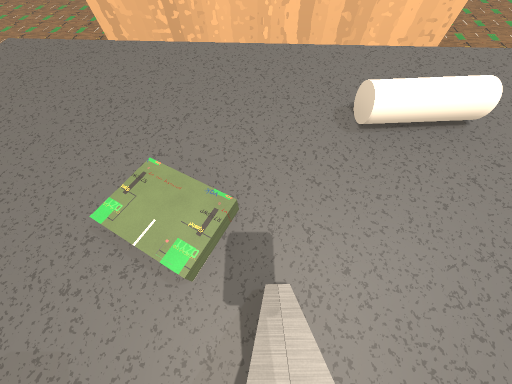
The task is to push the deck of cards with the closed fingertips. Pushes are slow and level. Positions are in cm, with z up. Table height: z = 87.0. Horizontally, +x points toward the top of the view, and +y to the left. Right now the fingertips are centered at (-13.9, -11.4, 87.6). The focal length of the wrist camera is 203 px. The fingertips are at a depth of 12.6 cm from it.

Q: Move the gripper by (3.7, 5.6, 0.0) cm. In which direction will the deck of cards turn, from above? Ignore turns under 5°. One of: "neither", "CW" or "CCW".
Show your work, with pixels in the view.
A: The push goes from (277, 290) to (196, 233).
In the view, it goes mostly left.
The center of mass is at (168, 212).
The push's line passes through the center of mass.
Pushing left, through the center of mass, slides it with almost no turn.
Answer: neither
